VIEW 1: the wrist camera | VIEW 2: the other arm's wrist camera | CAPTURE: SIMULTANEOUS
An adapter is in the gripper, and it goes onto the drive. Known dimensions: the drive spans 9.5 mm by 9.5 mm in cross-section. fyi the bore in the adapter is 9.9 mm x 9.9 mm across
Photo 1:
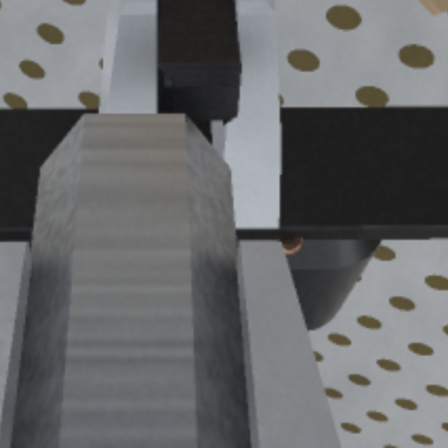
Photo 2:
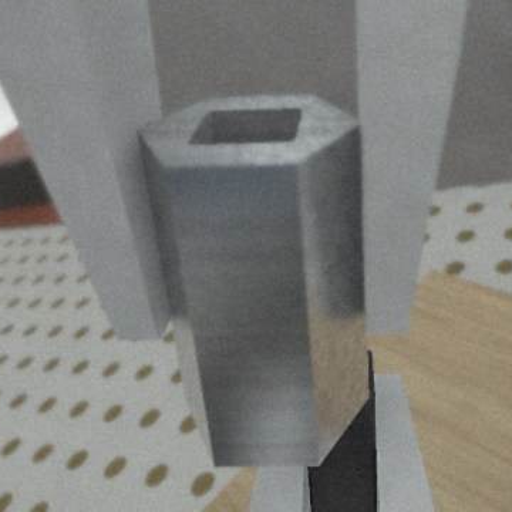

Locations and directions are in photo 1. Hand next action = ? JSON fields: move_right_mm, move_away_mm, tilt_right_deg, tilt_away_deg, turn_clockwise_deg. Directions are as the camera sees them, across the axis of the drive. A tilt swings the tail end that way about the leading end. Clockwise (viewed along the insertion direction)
{"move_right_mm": 7.4, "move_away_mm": -8.3, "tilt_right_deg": 0, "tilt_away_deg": 0, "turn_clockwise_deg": -1}
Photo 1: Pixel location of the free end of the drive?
[198, 104]
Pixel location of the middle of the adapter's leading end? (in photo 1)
[135, 165]
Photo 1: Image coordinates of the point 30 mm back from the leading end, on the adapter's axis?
[130, 436]
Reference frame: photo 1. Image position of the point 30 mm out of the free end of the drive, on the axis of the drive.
[212, 369]
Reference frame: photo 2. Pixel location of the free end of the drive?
[338, 363]
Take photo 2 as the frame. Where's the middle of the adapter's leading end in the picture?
[276, 400]
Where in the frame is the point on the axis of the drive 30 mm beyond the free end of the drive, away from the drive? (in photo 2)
[328, 157]
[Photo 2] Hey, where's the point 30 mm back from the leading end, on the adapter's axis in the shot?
[253, 173]
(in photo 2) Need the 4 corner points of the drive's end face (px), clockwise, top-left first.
[310, 345], [366, 343], [368, 384], [307, 385]
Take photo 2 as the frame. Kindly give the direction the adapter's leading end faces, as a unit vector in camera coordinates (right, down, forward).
[0.03, 0.91, 0.41]
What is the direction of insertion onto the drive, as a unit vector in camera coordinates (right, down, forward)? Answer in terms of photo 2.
[0.03, 0.91, 0.41]
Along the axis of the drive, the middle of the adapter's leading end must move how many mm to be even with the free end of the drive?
2.0 mm
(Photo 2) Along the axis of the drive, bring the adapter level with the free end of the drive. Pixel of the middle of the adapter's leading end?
[278, 413]
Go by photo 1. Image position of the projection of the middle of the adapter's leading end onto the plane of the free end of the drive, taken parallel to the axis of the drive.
[135, 151]
